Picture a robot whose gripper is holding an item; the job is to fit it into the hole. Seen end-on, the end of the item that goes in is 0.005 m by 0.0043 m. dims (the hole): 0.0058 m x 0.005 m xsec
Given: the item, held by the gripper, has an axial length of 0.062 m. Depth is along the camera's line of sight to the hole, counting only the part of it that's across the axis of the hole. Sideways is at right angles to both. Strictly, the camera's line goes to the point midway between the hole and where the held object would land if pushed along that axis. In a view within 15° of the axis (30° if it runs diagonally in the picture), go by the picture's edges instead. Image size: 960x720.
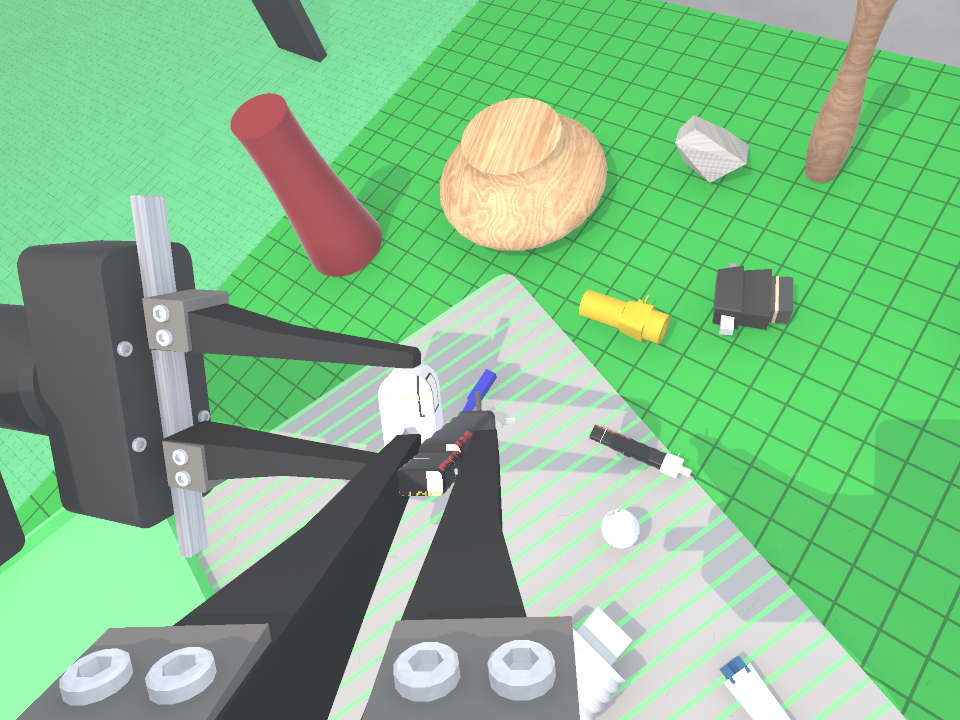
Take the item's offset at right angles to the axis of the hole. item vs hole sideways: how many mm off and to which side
18.5 mm, right
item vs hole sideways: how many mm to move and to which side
18.5 mm, left
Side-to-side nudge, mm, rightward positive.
-18.5 mm
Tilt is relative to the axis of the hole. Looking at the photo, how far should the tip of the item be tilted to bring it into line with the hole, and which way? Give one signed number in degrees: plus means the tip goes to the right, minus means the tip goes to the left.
-10°
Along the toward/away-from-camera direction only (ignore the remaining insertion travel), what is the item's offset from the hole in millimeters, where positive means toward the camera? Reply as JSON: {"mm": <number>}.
{"mm": 17.2}
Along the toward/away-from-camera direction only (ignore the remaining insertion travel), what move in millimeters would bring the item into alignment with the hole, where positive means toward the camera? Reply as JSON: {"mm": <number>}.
{"mm": -17.2}
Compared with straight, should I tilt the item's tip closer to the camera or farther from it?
Closer to the camera.
